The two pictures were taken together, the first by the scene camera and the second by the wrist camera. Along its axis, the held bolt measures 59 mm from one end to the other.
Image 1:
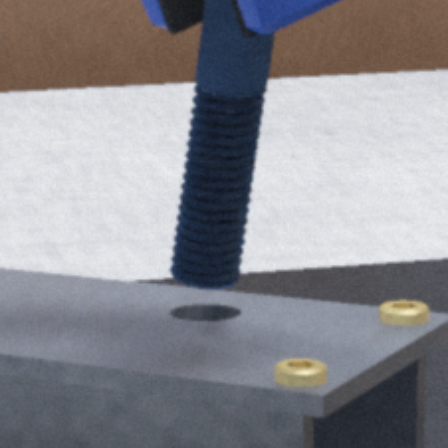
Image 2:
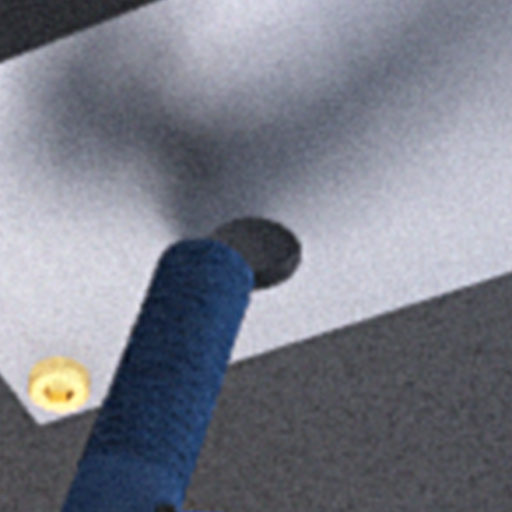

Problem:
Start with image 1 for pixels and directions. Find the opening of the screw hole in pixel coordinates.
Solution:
(205, 312)
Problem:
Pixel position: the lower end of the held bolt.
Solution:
(204, 276)
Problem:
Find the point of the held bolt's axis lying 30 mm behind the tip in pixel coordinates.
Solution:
(231, 76)
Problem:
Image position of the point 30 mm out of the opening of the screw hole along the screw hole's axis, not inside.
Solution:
(205, 106)
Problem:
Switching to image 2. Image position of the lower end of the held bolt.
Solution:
(206, 273)
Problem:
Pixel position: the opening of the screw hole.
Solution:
(252, 254)
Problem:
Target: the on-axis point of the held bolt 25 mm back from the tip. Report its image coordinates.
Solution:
(139, 457)
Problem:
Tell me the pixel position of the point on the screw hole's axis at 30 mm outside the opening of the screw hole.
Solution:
(255, 483)
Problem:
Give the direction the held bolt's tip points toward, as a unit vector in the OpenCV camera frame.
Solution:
[0.29, -0.58, 0.76]
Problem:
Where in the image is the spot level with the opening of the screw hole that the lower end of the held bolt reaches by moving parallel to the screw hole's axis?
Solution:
(206, 226)
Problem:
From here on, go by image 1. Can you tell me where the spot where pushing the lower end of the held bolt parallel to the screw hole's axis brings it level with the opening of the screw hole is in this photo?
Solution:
(204, 322)
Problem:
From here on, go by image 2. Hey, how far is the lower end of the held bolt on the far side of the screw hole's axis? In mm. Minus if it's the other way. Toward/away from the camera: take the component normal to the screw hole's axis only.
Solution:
-3.8
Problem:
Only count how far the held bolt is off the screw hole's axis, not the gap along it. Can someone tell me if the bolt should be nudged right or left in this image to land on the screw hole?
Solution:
It should be nudged right.
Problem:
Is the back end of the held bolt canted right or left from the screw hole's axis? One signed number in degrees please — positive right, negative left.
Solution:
-13
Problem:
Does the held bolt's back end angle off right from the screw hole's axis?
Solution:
No
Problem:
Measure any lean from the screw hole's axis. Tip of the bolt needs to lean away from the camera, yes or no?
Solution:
No
